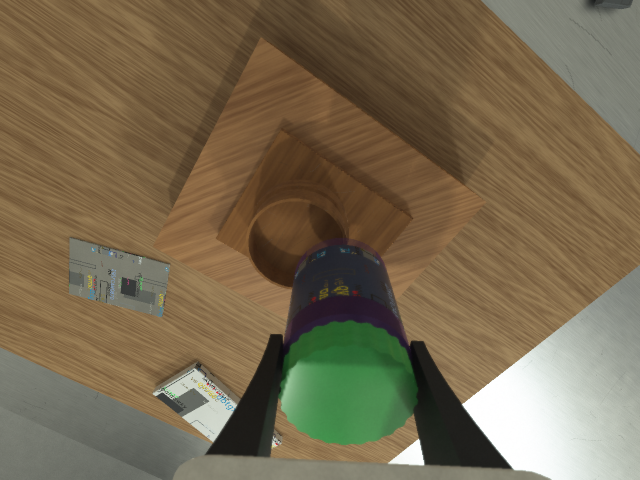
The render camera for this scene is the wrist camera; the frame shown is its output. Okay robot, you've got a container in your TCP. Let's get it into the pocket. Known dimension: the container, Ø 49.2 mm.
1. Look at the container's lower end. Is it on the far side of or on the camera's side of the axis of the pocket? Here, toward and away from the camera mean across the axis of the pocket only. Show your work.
Leading end at [340, 277], pocket at [296, 246]
Gap along the axis ≈ 12.7 mm
Pushed straight in, it lands at [339, 266]
Its miss has a component of 17.0 px away from the camera
Scale that way ≈ 1.58 px/mm
Offset = 17.0 / 1.58 = 10.8 mm
Answer: far side
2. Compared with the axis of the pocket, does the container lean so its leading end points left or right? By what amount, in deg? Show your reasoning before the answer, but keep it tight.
Leading end at [340, 277]
50 mm back along its center line: [344, 341]
If it were straight, that would be at [344, 341]
The difference has a component of 0.1 px left
At about 2.44 px/mm, that's 0.1 / 2.44 = 0.0 mm
Its rear end leans asin(0.0 / 50) = 0° that way
Answer: 0 degrees
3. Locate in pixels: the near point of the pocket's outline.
[297, 201]
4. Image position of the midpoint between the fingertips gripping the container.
[345, 353]
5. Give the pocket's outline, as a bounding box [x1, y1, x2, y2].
[248, 201, 344, 287]
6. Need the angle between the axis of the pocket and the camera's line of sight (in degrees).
26 degrees
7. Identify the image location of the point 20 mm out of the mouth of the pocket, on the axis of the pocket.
[293, 264]
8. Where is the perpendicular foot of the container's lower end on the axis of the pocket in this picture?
[294, 257]
